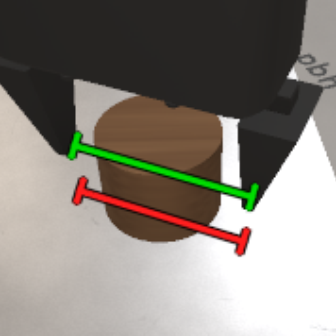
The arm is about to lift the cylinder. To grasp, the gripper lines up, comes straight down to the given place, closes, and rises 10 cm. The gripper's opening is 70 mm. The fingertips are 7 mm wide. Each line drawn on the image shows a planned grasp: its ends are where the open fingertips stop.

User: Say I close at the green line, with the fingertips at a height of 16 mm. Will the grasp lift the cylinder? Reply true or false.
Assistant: true
